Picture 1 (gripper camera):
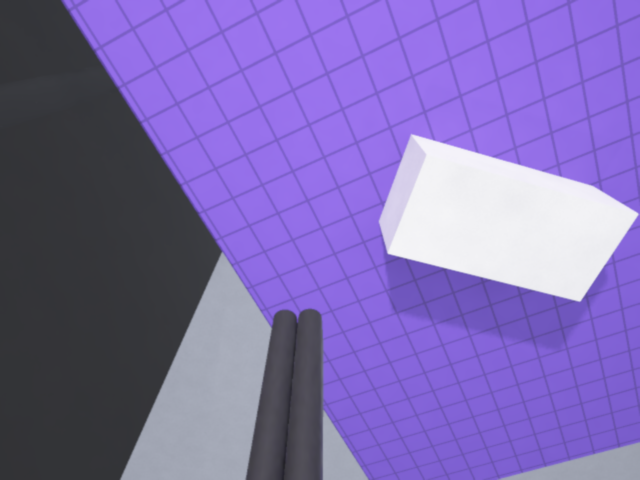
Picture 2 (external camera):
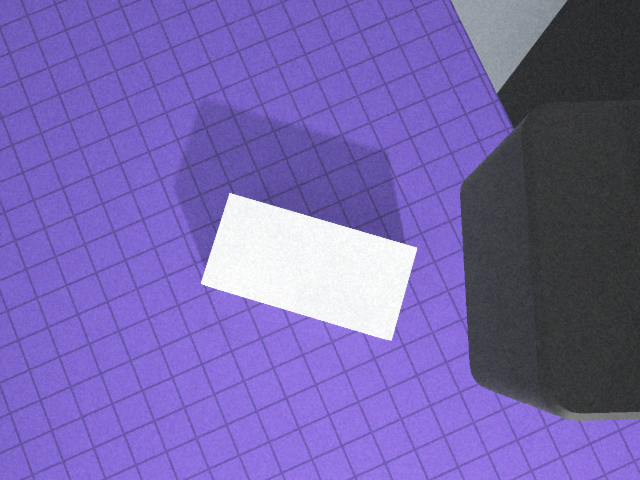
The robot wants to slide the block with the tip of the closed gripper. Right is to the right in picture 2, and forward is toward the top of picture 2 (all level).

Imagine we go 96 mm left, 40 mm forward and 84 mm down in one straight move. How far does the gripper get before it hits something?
All the way
